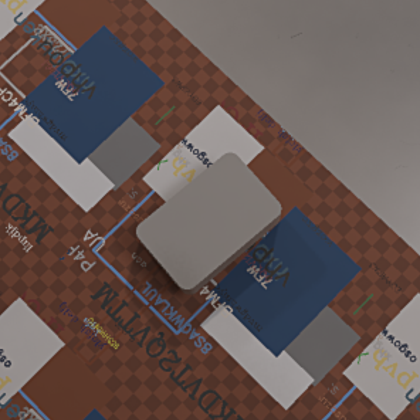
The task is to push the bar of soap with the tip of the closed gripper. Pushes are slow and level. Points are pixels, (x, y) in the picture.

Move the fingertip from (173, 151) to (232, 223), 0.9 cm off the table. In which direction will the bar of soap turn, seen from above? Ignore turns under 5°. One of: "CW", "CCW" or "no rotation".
CW
